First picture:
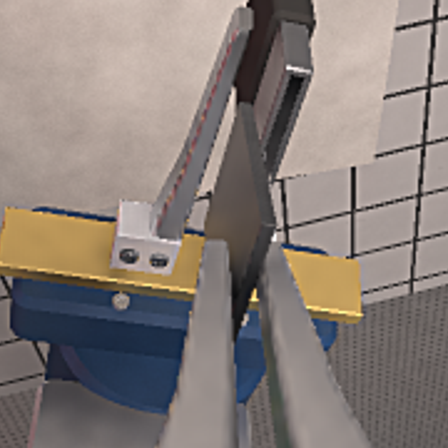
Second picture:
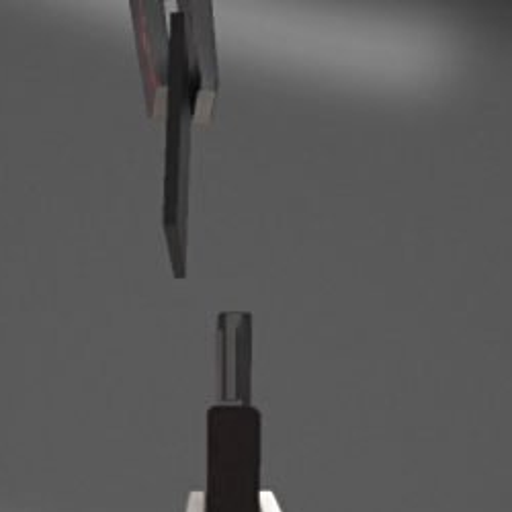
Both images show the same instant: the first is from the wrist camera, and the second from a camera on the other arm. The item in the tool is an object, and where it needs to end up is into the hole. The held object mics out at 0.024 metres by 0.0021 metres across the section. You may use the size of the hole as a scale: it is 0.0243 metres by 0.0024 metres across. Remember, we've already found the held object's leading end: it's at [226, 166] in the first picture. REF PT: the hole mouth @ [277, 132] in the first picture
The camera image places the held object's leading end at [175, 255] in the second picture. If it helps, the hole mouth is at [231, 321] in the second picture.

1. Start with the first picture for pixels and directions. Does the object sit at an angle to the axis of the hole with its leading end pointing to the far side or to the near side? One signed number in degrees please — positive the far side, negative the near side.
+8
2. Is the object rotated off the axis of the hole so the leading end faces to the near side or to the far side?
Far side
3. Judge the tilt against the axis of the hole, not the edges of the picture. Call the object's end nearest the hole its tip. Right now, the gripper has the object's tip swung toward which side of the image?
Left
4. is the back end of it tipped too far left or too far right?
right
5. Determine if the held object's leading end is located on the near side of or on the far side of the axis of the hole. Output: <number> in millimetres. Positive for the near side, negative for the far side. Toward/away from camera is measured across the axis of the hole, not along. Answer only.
+2.3
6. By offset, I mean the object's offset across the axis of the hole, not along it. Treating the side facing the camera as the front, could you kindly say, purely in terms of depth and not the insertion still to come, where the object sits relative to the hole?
In front of it
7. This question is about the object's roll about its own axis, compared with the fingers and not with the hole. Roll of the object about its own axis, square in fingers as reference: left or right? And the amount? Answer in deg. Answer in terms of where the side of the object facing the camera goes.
Right, 13 deg
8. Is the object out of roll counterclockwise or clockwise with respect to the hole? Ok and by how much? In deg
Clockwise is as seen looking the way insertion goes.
Clockwise, 2 deg
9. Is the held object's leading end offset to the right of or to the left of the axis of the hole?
Left
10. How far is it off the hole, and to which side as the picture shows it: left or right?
8.9 mm to the left
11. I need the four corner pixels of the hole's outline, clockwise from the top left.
[290, 74], [304, 77], [266, 184], [253, 182]
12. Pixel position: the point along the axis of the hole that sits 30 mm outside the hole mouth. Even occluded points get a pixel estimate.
[288, 259]
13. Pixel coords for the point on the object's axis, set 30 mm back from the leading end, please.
[243, 285]
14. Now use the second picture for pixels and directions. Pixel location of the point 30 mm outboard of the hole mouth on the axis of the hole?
[232, 130]
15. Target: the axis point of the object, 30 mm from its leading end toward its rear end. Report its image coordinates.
[181, 74]
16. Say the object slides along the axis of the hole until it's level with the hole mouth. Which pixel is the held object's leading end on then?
[175, 321]
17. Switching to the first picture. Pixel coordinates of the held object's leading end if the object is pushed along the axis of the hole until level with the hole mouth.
[225, 125]
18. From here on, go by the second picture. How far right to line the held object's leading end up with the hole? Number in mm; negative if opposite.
+9.2
